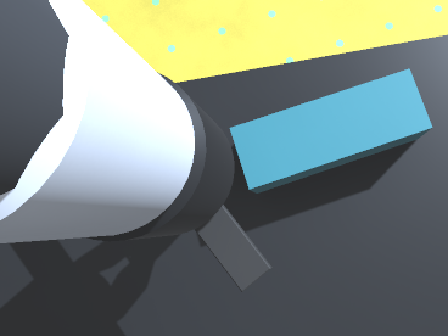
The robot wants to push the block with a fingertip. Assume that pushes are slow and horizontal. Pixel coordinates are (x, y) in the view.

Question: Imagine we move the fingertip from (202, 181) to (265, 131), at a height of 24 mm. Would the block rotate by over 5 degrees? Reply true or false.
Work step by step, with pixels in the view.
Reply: In the view, it goes mostly right.
The center of mass is at (329, 133).
The push's line passes above the center of mass.
Pushing right, above the center of mass, turns it clockwise.
Answer: true
